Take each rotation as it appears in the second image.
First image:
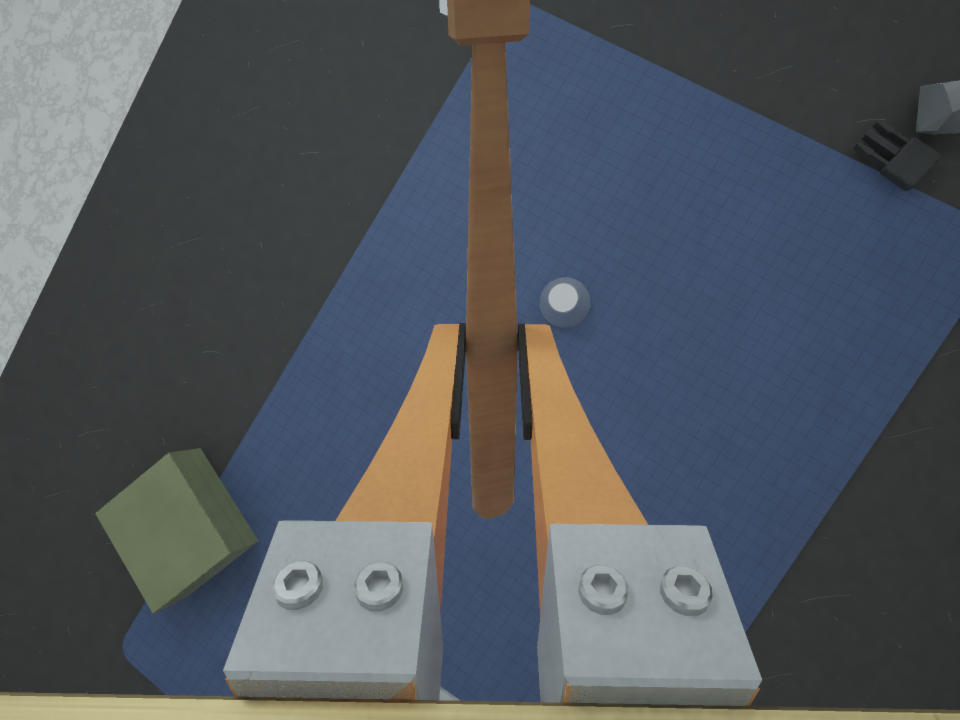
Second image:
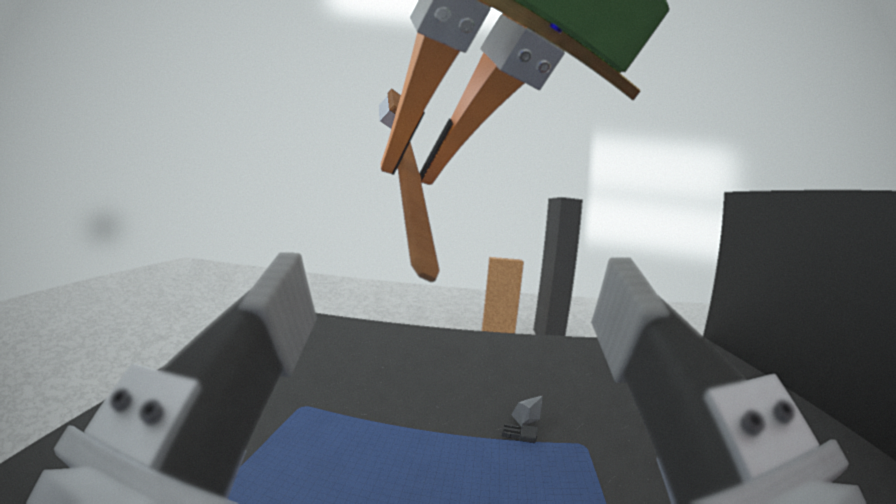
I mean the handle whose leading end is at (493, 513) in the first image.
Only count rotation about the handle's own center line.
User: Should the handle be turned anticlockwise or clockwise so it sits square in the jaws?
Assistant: anticlockwise
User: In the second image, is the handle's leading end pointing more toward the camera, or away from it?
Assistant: toward
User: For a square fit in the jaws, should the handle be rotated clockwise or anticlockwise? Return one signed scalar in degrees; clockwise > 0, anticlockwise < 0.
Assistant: -17.9
